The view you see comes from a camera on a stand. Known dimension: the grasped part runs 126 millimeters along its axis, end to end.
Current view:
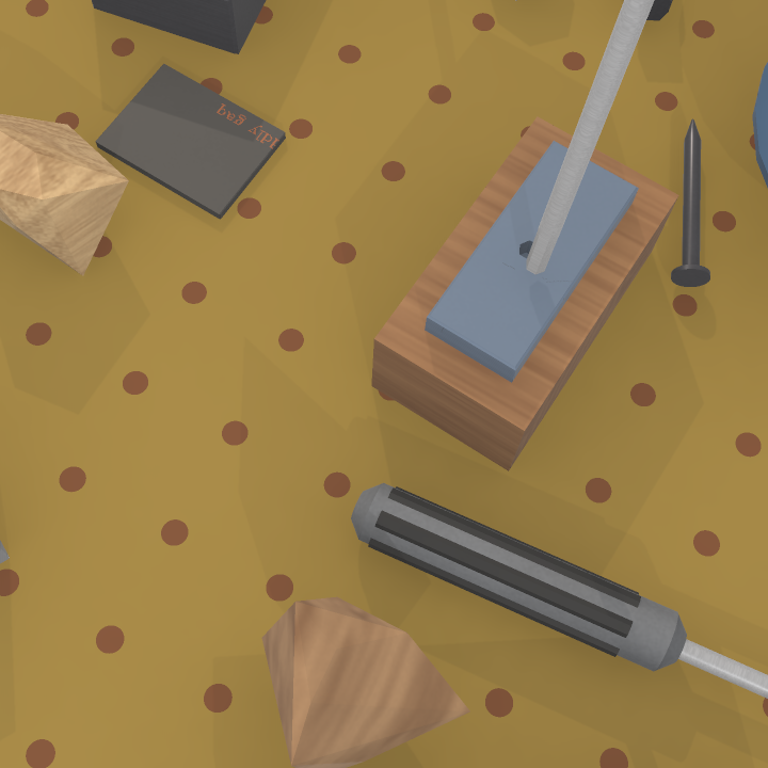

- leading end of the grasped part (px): (535, 266)
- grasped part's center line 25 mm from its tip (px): (571, 173)
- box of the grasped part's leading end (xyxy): [525, 258, 544, 275]
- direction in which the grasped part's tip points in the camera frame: [-0.13, 0.51, 0.85]
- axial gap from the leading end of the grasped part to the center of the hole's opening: 2.3 mm
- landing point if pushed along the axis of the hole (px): (533, 272)
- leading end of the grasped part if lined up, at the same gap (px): (531, 243)
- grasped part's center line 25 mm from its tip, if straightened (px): (558, 192)
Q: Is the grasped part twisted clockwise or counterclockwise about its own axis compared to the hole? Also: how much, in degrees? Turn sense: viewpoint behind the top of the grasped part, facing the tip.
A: 0°
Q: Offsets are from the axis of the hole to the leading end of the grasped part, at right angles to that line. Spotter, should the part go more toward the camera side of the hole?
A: No
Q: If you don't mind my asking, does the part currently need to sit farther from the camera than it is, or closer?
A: farther
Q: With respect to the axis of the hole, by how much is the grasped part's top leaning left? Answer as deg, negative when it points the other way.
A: -3
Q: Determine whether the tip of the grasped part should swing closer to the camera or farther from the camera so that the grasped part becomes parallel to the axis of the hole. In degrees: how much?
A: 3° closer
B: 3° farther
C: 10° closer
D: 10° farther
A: D
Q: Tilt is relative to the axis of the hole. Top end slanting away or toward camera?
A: away
